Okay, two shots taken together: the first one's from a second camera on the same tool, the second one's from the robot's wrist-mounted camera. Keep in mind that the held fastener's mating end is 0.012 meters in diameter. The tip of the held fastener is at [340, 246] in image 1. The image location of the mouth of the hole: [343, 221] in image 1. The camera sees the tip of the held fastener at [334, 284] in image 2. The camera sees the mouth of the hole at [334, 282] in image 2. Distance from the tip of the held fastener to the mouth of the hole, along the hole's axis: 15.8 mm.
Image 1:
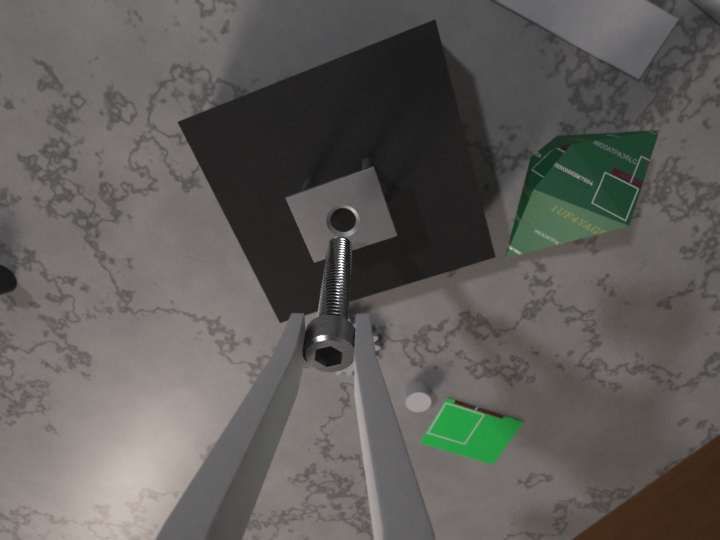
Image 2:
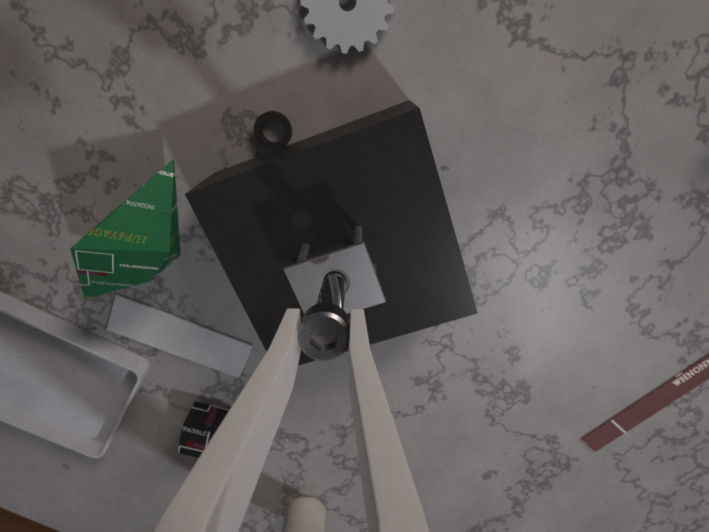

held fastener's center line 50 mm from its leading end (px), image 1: [332, 319]
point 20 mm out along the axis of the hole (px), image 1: [340, 236]
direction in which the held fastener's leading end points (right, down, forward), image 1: [0.02, -0.60, 0.80]
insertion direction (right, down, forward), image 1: [0.02, -0.44, 0.90]
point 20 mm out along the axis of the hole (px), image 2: [332, 300]
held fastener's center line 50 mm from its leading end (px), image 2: [327, 319]
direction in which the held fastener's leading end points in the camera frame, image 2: [0.01, -0.23, 0.97]
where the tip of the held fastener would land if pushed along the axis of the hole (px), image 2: [335, 271]
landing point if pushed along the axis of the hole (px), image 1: [341, 233]
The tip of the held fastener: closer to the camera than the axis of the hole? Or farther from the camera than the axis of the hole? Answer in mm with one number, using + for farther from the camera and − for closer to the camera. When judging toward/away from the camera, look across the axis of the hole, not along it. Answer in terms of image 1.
+6.6
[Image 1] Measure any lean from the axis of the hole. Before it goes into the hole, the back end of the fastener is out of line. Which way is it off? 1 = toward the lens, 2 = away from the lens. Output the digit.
2
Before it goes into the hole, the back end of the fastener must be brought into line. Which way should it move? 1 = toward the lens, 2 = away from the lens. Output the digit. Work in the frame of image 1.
1
